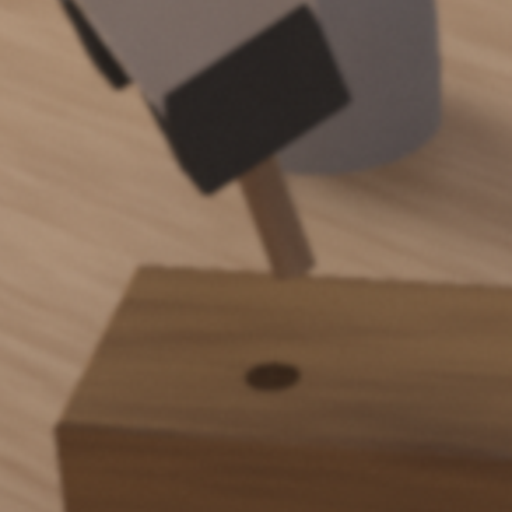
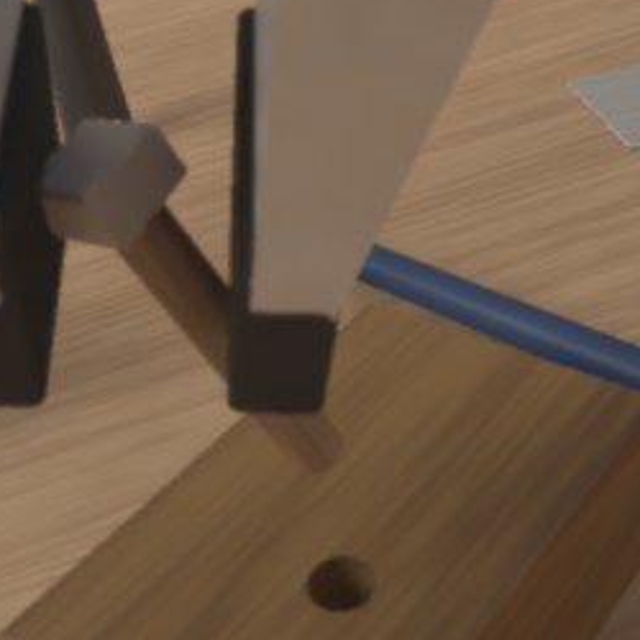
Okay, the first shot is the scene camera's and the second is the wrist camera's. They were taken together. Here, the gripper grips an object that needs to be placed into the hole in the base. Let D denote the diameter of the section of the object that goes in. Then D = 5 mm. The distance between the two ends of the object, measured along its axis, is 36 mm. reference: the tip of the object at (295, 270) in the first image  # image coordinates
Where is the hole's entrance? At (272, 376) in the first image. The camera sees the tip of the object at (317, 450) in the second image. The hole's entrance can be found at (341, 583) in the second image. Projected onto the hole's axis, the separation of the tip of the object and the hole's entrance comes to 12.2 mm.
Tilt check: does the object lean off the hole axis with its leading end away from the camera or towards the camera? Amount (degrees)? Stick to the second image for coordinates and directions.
away, 7°

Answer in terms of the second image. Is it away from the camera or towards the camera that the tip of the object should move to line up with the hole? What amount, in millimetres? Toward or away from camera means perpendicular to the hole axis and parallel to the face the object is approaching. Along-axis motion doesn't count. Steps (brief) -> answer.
The second image: leading end at (317, 450), hole at (341, 583)
The first image: leading end at (295, 270), hole at (272, 376)
Let g be the gap along the axis, d the offset away from the second image's camera, and s the offset to the right in the second image
s ≈ 0.2 mm
In the second image it looks 11.1 mm out along the axis: 0.67 g + 0.74 d = 11.1
In the first image it looks 3.4 mm across the axis (right is positive): 0.86 d + 0.51 s = 3.4
Solving: g = 12.3 mm, d = 3.8 mm
Answer: towards, 3.8 mm

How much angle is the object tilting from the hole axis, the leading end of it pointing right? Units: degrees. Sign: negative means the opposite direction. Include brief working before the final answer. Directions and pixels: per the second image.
Leading end at (317, 450)
30 mm back along its center line: (131, 216)
If it were straight, that would be at (258, 144)
The difference has a component of 136.0 px left
At about 13.69 px/mm, that's 136.0 / 13.69 = 9.9 mm
Its tail end leans asin(9.9 / 30) = 19° that way, so its leading end points right
Answer: 19
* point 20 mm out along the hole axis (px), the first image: (260, 218)
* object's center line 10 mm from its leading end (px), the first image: (264, 187)
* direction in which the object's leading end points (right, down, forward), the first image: [0.32, 0.87, 0.39]
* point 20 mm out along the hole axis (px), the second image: (307, 409)
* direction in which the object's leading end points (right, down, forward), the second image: [0.49, 0.68, 0.55]
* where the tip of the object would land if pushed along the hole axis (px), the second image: (336, 550)
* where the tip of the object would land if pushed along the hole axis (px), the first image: (302, 365)

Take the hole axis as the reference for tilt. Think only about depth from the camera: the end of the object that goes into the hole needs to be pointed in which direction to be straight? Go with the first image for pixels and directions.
Away from the camera

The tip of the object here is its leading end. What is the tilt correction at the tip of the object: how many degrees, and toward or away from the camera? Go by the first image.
13° away from the camera
